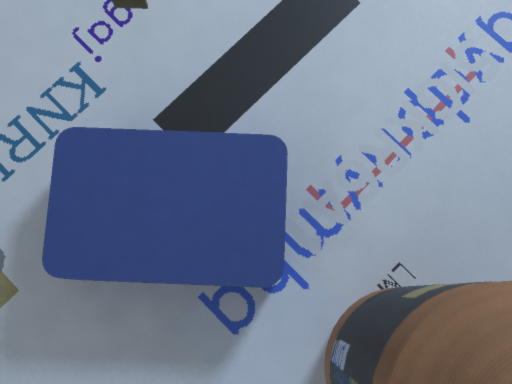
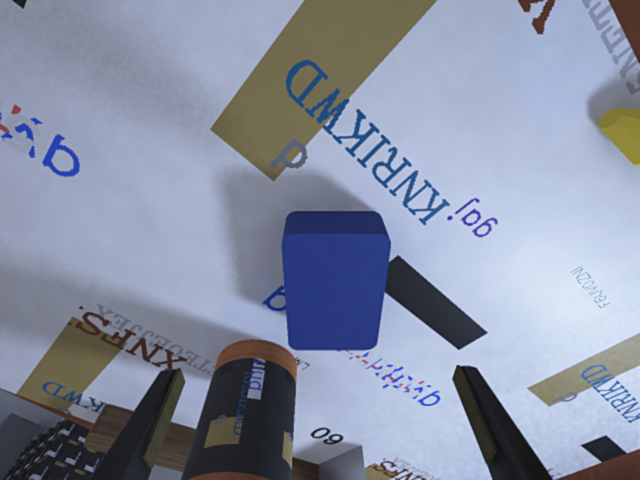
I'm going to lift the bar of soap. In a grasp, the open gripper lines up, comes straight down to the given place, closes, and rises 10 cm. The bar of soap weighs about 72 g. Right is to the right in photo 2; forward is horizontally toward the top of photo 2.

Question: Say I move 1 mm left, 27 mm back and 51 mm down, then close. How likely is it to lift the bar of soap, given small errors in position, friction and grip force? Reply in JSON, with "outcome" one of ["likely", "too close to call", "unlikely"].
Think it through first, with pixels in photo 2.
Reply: Open fingertips: [223, 325] and [409, 323]
Their height above the table: 19 mm
Way in: clear.
The fingers overlap it by 4 mm from their tips.
Width at the pads: 51 mm
Once gripped, the pads press on it about 5° from head-on.
Weight: about 72 g
Center of mass: [333, 284], 22 mm horizontally from the middle of where it's gripped
The pads can hold that.
Answer: {"outcome": "likely"}
